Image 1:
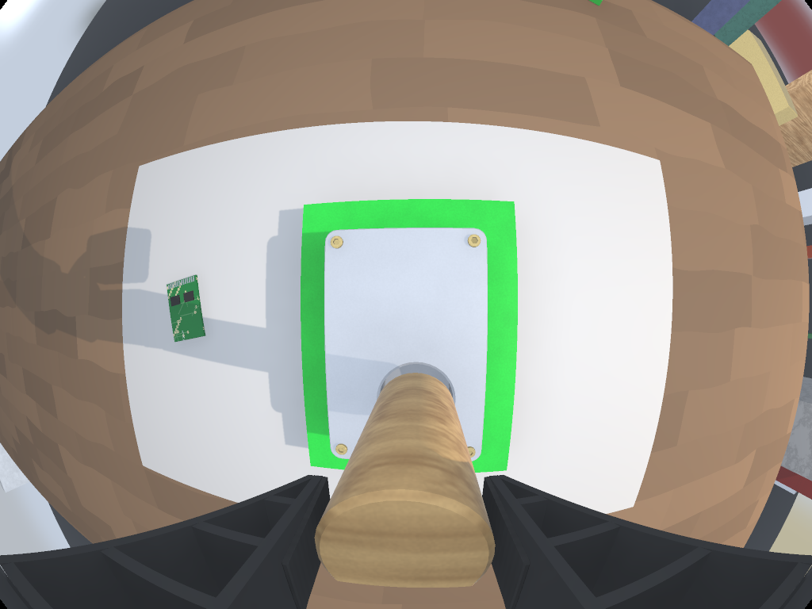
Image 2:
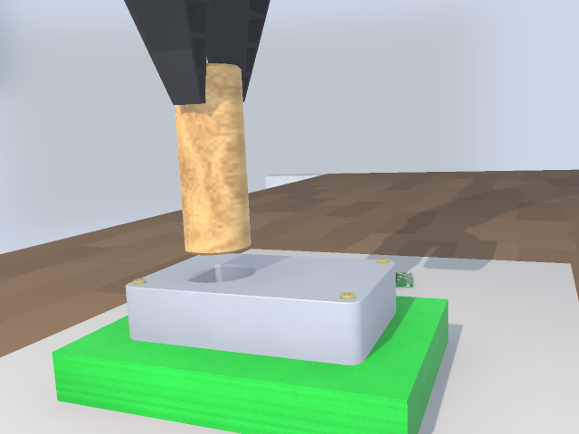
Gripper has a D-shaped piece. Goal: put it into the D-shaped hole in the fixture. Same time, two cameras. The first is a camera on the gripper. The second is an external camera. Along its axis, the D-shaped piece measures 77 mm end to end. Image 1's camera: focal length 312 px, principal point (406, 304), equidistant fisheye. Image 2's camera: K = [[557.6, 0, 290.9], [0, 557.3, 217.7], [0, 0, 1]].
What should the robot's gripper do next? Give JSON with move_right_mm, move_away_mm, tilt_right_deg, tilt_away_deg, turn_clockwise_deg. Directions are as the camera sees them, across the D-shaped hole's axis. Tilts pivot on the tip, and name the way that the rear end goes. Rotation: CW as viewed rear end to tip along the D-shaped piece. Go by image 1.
{"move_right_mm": 0.0, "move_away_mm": 0.0, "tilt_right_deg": 0, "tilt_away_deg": 0, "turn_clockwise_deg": 0}
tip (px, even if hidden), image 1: (415, 409)
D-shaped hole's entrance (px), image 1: (415, 400)
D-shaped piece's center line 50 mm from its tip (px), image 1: (410, 479)
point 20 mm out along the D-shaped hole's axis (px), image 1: (414, 417)
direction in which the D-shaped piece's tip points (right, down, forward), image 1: [0.05, -0.01, 1.00]
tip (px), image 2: (217, 248)
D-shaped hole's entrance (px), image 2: (218, 272)
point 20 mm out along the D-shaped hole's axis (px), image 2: (215, 227)
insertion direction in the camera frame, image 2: [0.04, 0.99, 0.15]
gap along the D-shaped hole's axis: 10.9 mm
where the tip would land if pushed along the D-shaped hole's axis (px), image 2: (218, 272)
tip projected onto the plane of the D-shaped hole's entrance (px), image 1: (415, 400)
